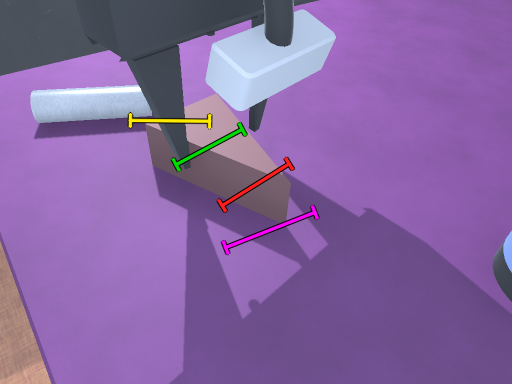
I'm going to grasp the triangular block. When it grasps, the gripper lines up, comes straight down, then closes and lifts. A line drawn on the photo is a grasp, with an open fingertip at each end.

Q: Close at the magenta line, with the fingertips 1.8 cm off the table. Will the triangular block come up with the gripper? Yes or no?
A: No
